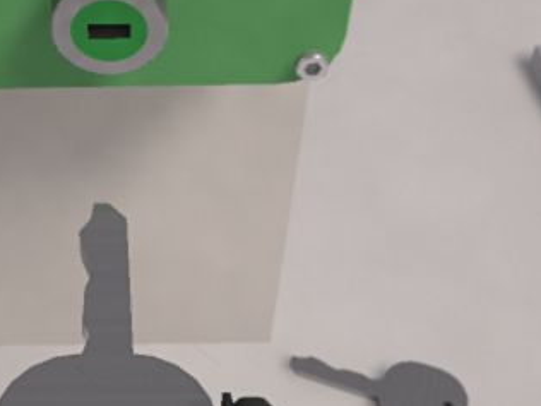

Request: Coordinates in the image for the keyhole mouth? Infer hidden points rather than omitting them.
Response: (109, 31)
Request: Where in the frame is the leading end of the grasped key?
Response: (101, 210)
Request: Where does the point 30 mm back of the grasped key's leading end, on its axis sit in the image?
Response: (104, 397)
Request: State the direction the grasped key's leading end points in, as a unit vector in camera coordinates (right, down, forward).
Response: [-0.03, -0.61, 0.79]
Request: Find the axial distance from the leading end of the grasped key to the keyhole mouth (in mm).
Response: 37.6 mm
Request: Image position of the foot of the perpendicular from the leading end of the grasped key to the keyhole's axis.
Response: (105, 209)
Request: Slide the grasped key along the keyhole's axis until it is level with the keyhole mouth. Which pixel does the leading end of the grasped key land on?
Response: (105, 32)
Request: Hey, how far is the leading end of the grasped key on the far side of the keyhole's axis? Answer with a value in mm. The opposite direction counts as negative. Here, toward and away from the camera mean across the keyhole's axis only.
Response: +0.2
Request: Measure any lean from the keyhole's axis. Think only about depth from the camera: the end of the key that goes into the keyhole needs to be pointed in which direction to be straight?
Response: Toward the camera
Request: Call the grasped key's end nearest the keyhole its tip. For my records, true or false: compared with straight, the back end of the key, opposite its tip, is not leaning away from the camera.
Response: True
